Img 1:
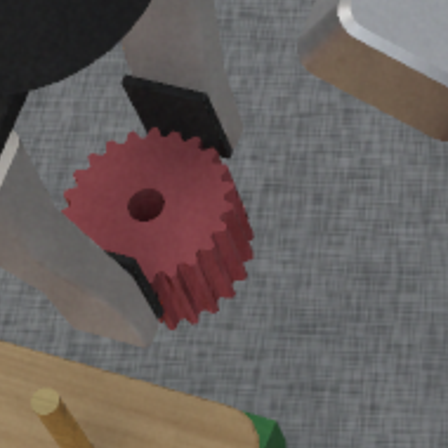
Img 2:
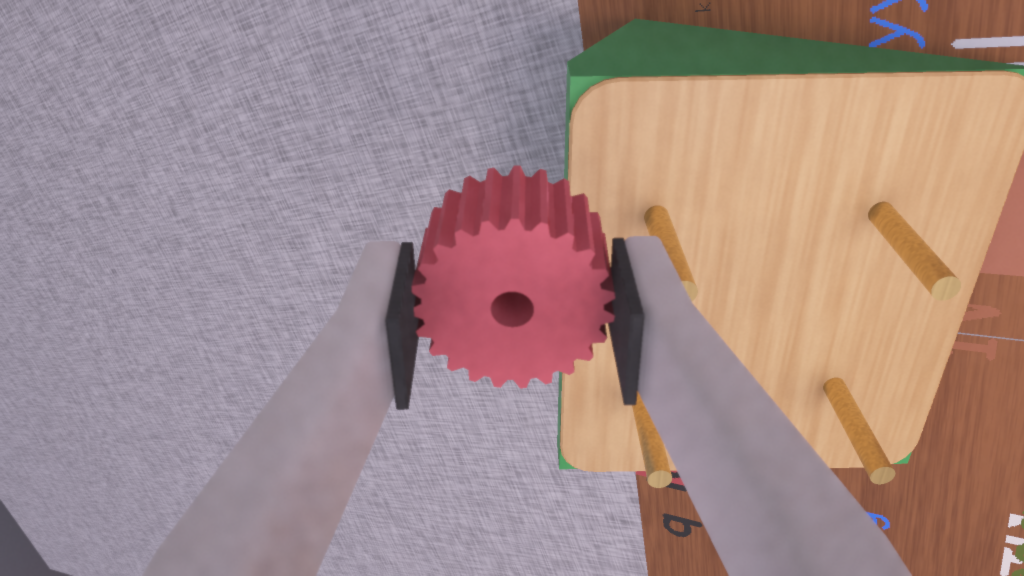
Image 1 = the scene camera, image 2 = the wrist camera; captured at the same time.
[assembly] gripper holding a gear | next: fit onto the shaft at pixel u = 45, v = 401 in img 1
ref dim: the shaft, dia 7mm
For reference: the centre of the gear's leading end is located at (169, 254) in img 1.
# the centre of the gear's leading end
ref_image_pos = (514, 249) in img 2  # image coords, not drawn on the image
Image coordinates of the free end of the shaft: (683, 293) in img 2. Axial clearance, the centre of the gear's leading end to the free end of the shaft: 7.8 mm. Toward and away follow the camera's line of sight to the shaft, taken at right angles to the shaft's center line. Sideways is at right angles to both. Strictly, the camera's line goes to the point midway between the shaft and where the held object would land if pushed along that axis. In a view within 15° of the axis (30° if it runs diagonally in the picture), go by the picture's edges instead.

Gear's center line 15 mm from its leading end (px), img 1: (154, 223)
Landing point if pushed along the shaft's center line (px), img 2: (514, 232)
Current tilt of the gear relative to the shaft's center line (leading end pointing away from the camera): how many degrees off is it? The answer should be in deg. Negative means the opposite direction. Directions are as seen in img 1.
-1
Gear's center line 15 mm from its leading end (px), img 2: (513, 286)
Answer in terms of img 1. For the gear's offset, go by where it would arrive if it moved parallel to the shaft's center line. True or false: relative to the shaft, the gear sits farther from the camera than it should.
True
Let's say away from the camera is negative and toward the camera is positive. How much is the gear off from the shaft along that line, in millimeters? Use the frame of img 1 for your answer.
-12.1 mm
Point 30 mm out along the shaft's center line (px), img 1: (8, 348)
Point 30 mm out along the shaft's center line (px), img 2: (710, 371)
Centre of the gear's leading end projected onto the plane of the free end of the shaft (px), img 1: (177, 268)
